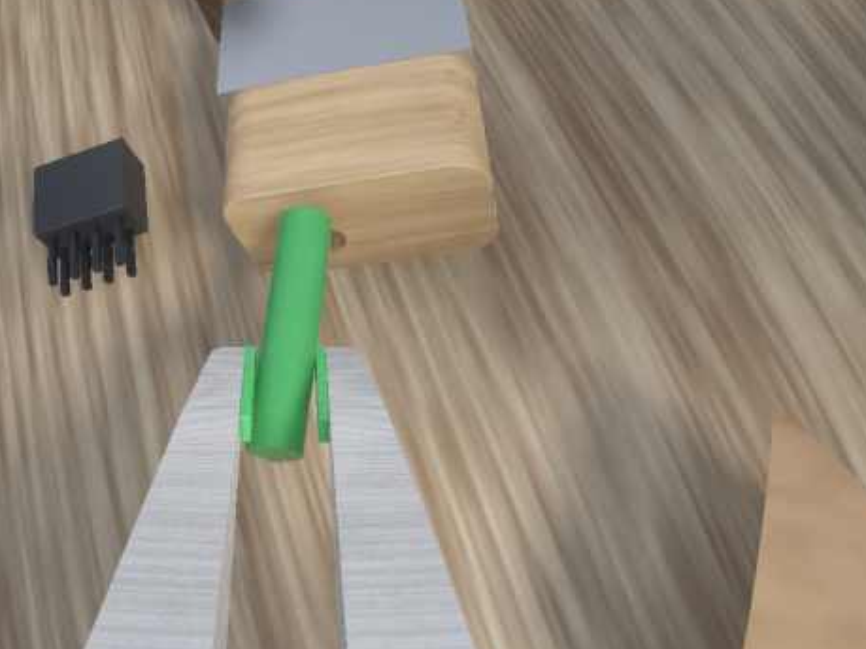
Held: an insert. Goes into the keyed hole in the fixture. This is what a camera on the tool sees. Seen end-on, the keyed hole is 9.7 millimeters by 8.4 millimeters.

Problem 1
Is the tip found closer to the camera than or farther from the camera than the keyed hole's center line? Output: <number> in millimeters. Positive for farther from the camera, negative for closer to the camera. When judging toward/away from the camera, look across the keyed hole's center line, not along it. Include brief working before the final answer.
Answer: Tip at (306, 220), keyed hole at (321, 241)
Gap along the axis ≈ 2.5 mm
Pushed straight in, it lands at (306, 205)
Its miss has a component of 35.7 px closer to the camera
Scale that way ≈ 3.2 px/mm
Offset = 35.7 / 3.2 = 11.2 mm
So: -11.2
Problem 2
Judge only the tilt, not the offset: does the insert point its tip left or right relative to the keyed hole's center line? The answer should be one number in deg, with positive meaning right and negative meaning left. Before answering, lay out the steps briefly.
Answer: Tip at (306, 220)
30 mm back along its center line: (280, 412)
If it were straight, that would be at (307, 412)
The difference has a component of 28.1 px left
At about 7.43 px/mm, that's 28.1 / 7.43 = 3.8 mm
Its rear end leans asin(3.8 / 30) = 7° that way, so its tip points right
So: 7
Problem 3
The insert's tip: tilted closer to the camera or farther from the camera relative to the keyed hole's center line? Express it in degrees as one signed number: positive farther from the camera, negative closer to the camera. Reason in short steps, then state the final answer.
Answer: Tip at (306, 220)
30 mm back along its center line: (280, 412)
If it were straight, that would be at (307, 412)
The difference has a component of 0.9 px farther from the camera
At about 2.21 px/mm, that's 0.9 / 2.21 = 0.4 mm
Its rear end leans asin(0.4 / 30) = 1° that way, so its tip points closer to the camera
So: -1
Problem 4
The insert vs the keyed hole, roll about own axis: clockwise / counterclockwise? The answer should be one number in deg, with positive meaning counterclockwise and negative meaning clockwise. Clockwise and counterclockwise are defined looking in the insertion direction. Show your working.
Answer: Across its tip, its midline runs from (280, 217) to (332, 223)
Matched to the keyed hole, that would run from (282, 221) to (331, 219)
So it's rolled about 16° clockwise
So: -16
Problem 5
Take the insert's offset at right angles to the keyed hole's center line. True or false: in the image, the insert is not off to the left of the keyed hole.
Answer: False
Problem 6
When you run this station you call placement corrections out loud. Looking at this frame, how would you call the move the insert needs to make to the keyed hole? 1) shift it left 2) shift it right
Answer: 2
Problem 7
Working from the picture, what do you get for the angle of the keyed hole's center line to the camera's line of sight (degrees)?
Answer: 61°
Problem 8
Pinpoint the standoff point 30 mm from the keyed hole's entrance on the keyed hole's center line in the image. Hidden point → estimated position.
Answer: (323, 418)
